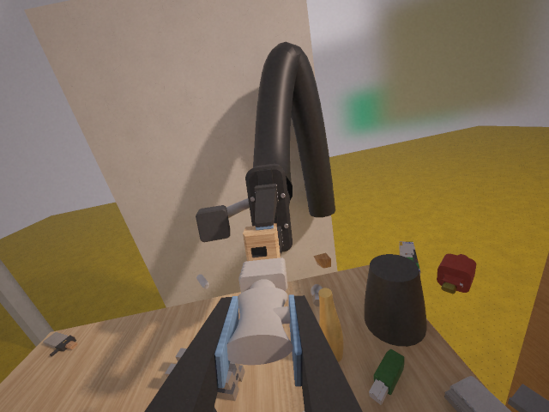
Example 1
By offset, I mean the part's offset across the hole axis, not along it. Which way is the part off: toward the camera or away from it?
Toward the camera, 1.1 mm.
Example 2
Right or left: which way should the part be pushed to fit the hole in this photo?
It should be pushed to the left.
